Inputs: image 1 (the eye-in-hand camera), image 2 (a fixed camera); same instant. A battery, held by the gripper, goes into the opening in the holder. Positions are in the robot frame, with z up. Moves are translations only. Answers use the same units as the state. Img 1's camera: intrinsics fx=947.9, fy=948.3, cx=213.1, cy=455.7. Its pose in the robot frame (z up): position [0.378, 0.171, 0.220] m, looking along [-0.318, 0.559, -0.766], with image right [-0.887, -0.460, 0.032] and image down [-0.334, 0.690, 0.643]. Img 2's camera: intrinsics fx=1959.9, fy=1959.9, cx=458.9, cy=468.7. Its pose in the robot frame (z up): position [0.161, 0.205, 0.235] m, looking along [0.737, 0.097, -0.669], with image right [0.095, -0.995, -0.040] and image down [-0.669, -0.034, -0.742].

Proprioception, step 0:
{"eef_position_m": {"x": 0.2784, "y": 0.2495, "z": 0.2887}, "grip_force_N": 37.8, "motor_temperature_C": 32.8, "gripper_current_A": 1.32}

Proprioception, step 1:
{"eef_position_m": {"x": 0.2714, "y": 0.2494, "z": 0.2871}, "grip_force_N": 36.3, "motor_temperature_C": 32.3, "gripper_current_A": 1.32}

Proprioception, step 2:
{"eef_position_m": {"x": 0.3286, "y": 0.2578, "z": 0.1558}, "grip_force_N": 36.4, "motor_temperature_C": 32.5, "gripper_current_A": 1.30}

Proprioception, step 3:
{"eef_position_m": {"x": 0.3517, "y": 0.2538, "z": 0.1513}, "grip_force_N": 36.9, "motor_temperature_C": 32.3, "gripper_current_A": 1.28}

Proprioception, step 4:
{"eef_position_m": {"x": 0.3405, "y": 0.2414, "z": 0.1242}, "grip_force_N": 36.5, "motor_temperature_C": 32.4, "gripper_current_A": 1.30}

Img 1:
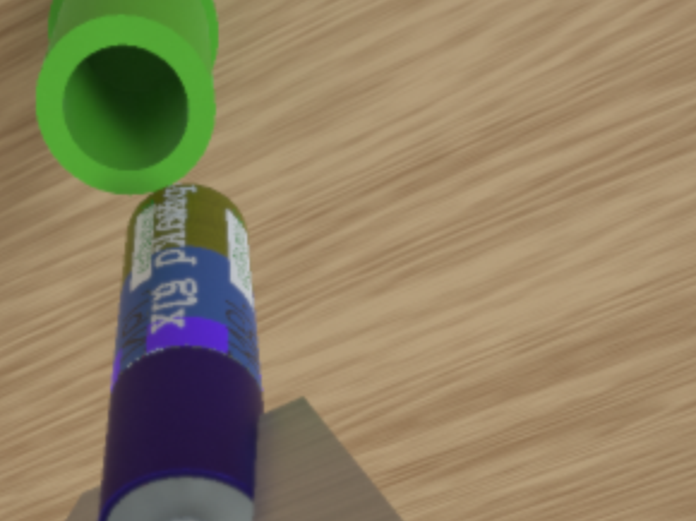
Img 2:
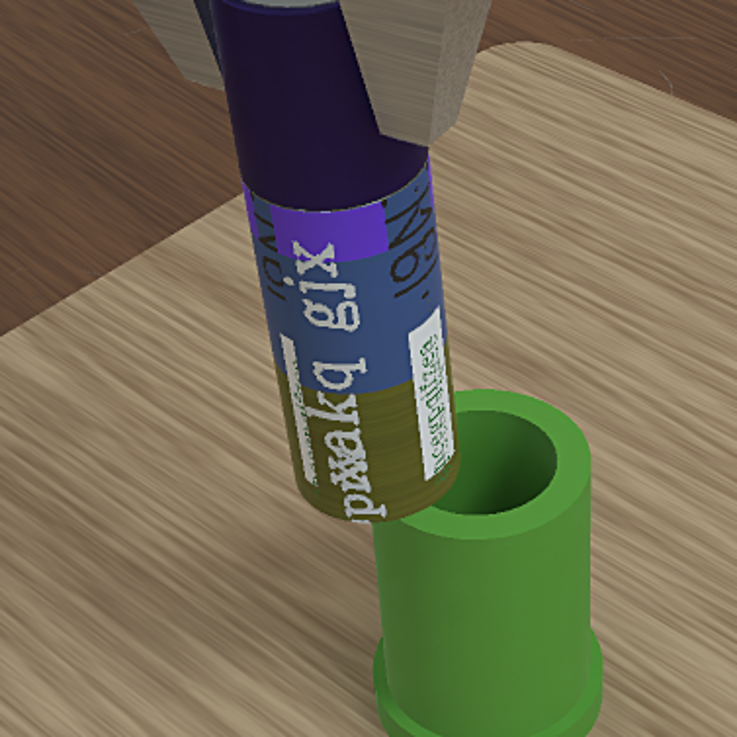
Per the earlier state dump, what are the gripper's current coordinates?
{"x": 0.3405, "y": 0.2414, "z": 0.1242}
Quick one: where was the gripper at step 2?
{"x": 0.3286, "y": 0.2578, "z": 0.1558}
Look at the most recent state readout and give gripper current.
1.30 A
